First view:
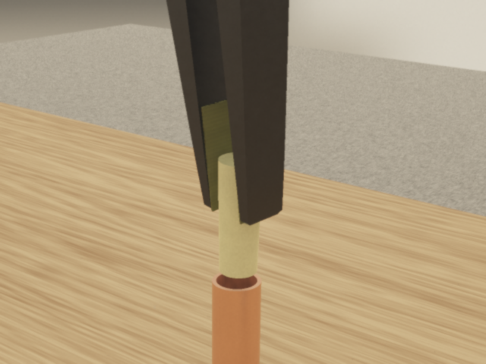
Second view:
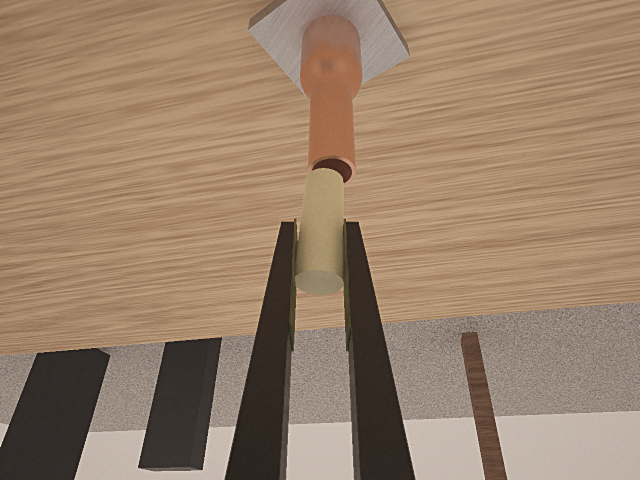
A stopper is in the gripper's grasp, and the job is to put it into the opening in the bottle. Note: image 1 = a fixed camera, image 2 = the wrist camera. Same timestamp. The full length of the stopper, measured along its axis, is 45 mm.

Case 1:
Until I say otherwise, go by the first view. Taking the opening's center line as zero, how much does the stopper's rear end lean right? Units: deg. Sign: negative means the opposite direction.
+1
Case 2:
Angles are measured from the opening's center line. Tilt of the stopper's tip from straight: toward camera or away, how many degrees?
Away, 2°
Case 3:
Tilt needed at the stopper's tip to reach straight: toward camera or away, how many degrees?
Toward, 2°
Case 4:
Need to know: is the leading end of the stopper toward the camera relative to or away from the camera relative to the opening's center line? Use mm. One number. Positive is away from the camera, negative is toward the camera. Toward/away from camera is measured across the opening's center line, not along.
-3
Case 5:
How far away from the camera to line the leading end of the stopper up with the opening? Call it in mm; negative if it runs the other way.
+3
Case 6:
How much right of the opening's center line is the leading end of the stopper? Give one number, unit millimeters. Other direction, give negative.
+1
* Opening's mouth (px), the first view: (236, 280)
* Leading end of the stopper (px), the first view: (238, 269)
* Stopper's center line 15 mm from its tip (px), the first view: (239, 233)
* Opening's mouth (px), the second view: (331, 173)
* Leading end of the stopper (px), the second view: (324, 181)
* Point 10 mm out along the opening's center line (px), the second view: (331, 192)
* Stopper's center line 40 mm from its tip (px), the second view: (319, 270)
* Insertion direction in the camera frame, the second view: [0.01, -0.83, 0.56]
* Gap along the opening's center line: 6 mm
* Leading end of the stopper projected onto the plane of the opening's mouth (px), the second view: (324, 170)
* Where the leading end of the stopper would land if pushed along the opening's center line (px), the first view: (238, 283)
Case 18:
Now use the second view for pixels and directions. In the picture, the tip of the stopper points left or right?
right
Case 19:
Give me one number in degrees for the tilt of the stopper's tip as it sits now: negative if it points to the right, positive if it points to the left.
-2°
